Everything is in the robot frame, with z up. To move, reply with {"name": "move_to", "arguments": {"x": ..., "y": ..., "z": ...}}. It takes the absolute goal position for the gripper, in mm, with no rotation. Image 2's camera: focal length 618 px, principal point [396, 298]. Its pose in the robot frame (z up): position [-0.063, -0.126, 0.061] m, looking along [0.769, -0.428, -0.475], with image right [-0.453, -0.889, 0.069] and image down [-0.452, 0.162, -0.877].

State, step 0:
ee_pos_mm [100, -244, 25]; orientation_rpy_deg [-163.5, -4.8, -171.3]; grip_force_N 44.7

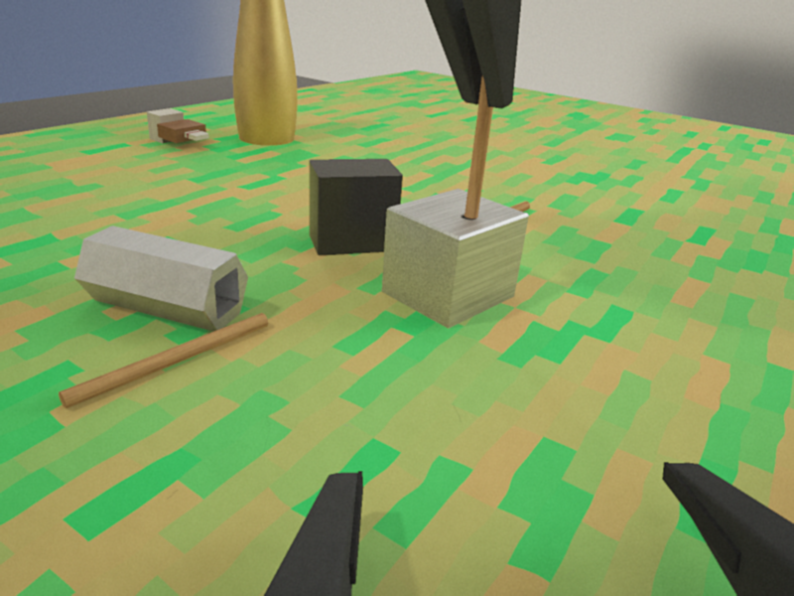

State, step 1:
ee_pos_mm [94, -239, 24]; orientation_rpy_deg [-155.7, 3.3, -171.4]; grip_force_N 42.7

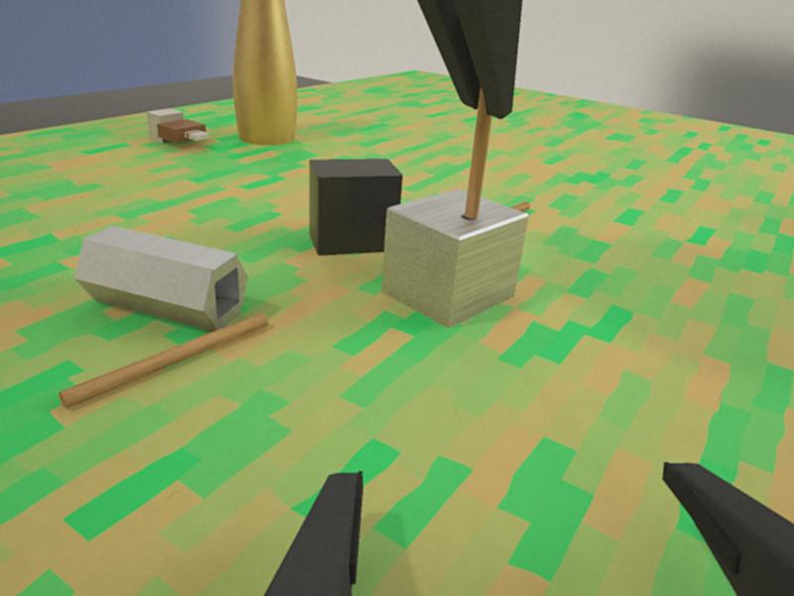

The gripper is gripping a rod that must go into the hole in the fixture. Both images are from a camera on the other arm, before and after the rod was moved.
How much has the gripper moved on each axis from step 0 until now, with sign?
[-6, 5, -1]
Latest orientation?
[-155.7, 3.3, -171.4]
